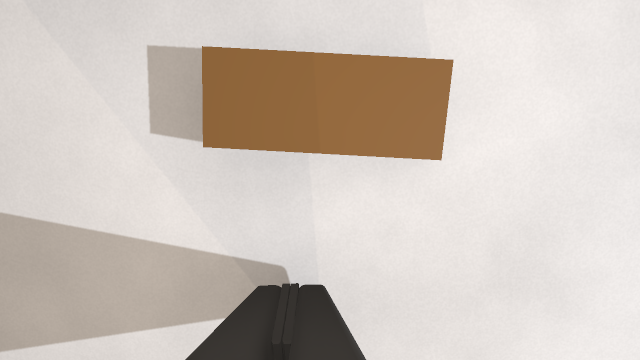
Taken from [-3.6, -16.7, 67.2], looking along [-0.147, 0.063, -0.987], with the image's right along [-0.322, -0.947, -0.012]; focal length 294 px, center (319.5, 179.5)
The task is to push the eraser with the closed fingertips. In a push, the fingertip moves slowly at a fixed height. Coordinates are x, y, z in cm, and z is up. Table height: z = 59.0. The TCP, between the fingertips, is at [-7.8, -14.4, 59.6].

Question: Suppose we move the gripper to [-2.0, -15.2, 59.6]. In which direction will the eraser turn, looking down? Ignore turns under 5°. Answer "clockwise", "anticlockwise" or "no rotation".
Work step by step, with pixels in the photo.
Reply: The push goes from [292, 302] to [245, 89].
In the photo, it goes mostly up.
The center of mass is at [324, 107].
The push's line passes left of the center of mass.
Pushing up, left of the center of mass, turns it clockwise.
Answer: clockwise

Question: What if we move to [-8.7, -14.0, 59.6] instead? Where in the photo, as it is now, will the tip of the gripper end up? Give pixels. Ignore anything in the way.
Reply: [289, 332]

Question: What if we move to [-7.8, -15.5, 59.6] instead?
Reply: [331, 289]

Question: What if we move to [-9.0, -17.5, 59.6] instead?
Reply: [411, 304]
